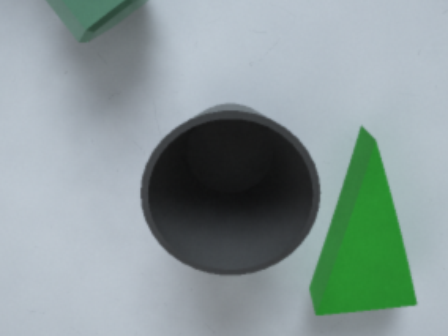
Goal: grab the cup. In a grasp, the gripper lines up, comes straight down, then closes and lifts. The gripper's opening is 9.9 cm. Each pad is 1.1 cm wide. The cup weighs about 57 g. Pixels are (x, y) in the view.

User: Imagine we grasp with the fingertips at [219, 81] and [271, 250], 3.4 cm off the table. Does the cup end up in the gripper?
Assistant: Yes.
